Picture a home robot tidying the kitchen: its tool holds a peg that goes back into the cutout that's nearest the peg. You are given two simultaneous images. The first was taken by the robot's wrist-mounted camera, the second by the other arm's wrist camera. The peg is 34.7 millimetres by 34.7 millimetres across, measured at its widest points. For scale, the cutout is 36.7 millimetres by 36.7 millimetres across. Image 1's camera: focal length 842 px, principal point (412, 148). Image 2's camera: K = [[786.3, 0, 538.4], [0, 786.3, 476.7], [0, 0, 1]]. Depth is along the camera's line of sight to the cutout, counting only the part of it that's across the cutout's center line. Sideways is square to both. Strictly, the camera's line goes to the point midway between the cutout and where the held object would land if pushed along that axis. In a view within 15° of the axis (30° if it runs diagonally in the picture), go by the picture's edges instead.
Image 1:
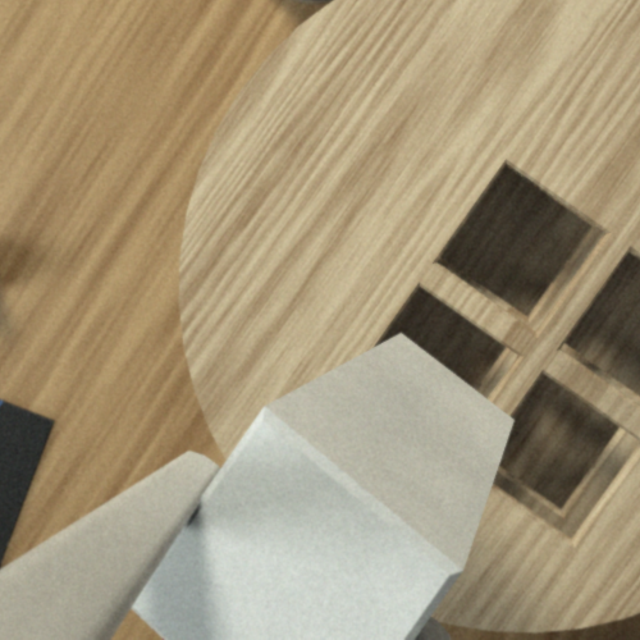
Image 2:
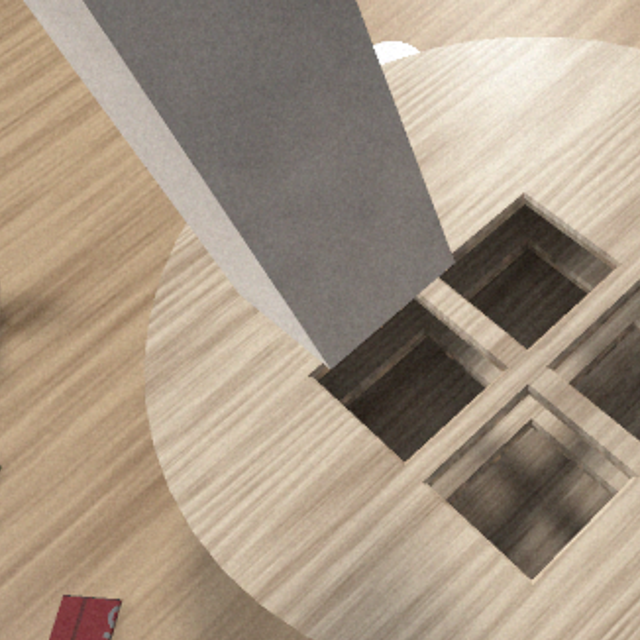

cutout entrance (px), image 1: (434, 371)
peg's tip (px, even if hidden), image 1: (417, 431)
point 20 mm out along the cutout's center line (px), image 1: (434, 391)
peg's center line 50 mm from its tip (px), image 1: (369, 489)
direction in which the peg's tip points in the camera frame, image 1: [0.19, 0.11, 0.98]
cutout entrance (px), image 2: (408, 372)
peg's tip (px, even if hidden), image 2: (347, 282)
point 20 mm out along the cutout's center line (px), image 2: (392, 331)
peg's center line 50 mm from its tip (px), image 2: (226, 65)
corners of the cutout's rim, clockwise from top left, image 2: (312, 375), (411, 291), (504, 368), (404, 461)
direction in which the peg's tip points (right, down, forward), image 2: [0.18, 0.49, 0.85]
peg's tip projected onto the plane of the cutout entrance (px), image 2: (389, 380)
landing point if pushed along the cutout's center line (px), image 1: (420, 382)

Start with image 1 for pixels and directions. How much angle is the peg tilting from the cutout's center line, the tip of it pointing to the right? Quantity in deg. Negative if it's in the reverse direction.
10

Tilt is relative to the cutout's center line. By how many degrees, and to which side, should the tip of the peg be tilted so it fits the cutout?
10° to the left

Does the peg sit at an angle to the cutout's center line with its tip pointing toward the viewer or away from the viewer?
away

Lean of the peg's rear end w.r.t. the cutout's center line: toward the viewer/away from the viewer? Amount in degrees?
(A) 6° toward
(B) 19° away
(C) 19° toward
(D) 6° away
A

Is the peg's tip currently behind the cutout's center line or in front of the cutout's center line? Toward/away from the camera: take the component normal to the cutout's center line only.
behind

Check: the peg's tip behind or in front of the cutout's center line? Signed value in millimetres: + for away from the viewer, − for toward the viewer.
3.3

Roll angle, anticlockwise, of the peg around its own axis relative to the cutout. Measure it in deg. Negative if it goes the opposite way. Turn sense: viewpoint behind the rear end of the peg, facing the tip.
0

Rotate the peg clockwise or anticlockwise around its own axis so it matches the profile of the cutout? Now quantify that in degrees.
0°

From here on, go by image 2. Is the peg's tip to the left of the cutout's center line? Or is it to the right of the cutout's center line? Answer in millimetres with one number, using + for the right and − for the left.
-5.4
